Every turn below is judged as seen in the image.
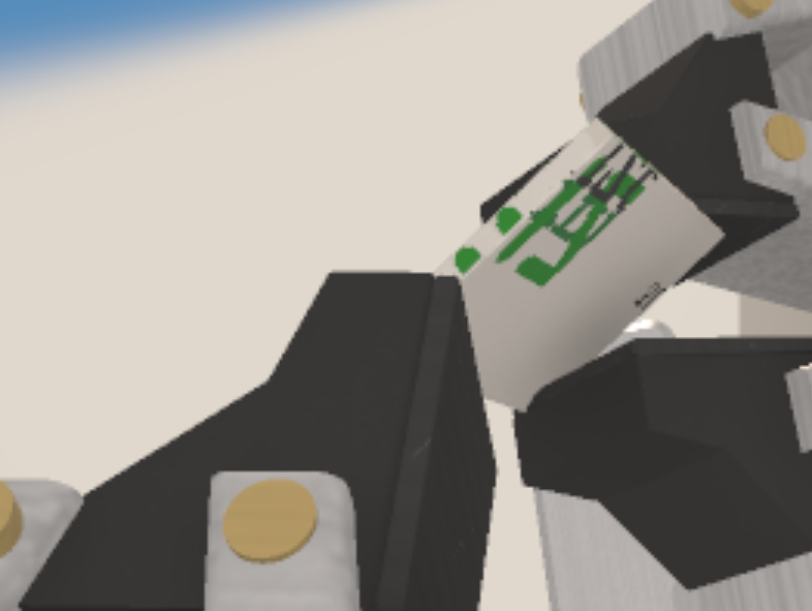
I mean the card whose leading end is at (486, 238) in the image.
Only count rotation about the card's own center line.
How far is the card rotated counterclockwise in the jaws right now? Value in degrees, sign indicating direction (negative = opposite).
30
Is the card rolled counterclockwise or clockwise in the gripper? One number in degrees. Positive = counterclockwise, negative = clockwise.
30
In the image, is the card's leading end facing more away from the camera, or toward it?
Toward
